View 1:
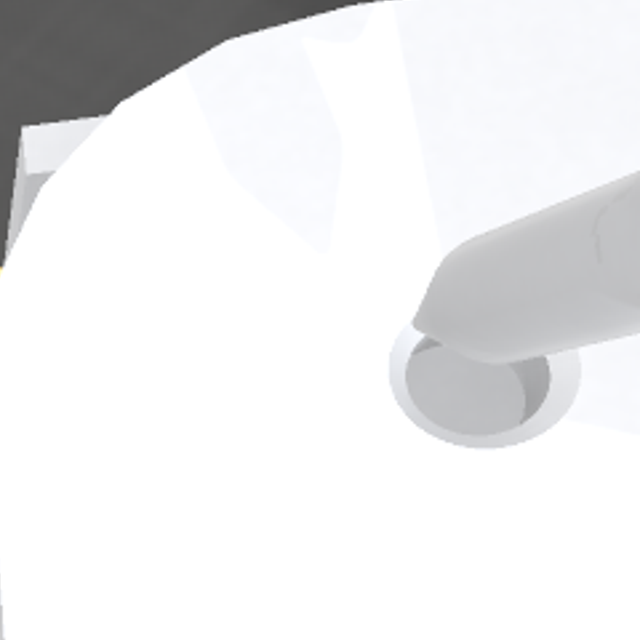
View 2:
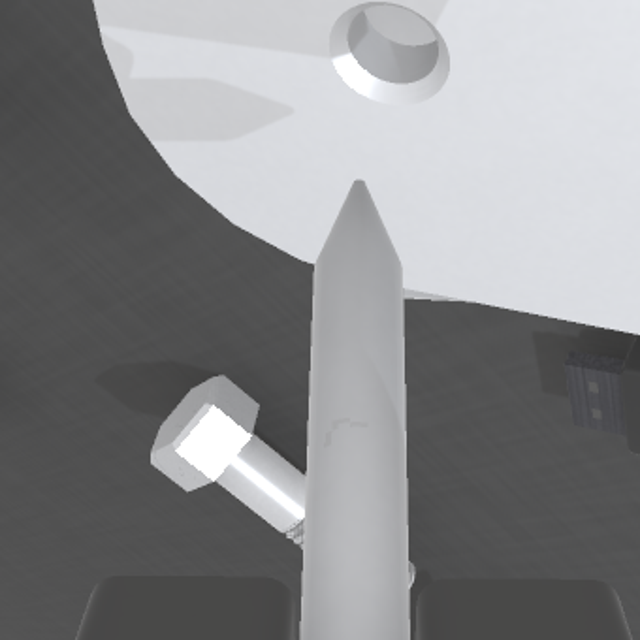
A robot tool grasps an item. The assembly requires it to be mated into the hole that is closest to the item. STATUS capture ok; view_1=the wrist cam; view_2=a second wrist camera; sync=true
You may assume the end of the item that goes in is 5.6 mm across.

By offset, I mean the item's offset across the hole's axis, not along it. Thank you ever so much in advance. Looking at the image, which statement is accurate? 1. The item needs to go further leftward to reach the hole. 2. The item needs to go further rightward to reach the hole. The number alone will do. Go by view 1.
2
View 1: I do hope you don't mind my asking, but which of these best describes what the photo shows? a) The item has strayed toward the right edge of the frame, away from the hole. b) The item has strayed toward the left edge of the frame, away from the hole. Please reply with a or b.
b
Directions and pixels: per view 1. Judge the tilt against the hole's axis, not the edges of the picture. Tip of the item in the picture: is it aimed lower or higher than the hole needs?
higher
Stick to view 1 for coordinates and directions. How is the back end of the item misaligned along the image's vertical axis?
Tilted down
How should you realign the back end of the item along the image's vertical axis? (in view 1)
Tilt it up
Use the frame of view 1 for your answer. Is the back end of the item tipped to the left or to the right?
right
